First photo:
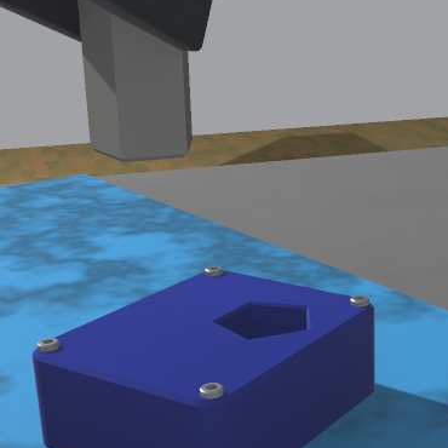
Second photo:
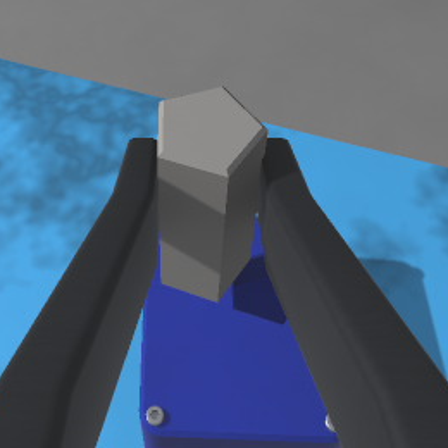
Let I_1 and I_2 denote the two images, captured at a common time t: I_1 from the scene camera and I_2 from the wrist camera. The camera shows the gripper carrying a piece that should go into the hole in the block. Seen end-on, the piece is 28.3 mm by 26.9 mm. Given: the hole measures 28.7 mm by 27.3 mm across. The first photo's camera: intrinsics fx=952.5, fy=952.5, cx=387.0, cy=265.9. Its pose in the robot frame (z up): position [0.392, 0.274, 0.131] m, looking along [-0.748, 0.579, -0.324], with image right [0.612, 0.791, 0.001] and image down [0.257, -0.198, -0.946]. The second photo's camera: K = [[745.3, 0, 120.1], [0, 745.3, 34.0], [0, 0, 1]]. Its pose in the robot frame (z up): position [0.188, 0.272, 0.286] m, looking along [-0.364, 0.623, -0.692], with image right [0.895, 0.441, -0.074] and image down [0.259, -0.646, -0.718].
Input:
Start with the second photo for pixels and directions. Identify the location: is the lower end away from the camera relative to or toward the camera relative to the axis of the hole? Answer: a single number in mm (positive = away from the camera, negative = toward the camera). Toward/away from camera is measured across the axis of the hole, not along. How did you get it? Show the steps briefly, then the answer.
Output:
The second photo: lower end at (200, 259), hole at (266, 285)
The first photo: lower end at (146, 151), hole at (266, 318)
Let g be the gap along the axis, d the offset away from the second photo's camera, and s the offset to the right in the second photo
s ≈ -22.4 mm
In the second photo it looks 3.7 mm out along the axis: 0.47 g + 0.88 d + 0.07 s = 3.7
In the first photo it looks 48.1 mm out along the axis: 0.93 g + 0.27 d - 0.26 s = 48.1
Solving: g = 51.7 mm, d = -21.6 mm
So: -21.6
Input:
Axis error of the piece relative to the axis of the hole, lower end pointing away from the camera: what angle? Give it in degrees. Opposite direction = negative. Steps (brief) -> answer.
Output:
If it were straight, the piece would be seen about 29° from end-on
It's seen about 29° from end-on
Its rear end leans 29 - 29 = 0°
So: 0
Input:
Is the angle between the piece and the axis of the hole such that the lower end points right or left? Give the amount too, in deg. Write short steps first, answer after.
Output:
Lower end at (200, 259)
50 mm back along its center line: (205, 163)
If it were straight, that would be at (200, 162)
The difference has a component of 4.6 px right
At about 3.87 px/mm, that's 4.6 / 3.87 = 1.2 mm
Its rear end leans asin(1.2 / 50) = 1° that way, so its lower end points left
So: 1° left
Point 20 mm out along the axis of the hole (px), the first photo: (263, 255)
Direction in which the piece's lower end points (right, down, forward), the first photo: [-0.02, 0.94, 0.34]
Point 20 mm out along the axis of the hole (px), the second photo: (270, 258)
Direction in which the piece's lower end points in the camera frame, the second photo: [0.05, 0.71, 0.70]
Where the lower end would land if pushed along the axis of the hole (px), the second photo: (200, 334)
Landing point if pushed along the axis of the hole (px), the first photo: (160, 324)
